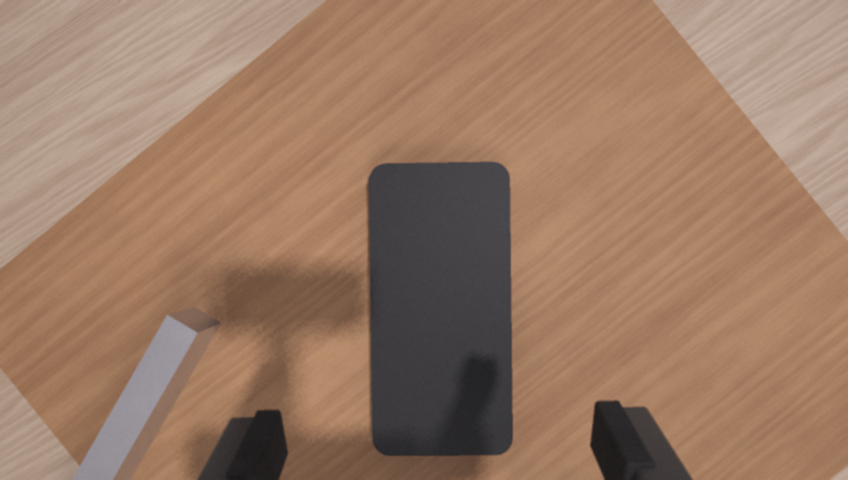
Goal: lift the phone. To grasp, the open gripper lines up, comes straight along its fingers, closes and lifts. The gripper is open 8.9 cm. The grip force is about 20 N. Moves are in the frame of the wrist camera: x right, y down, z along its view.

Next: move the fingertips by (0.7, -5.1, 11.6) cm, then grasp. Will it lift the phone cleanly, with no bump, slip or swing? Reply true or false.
true
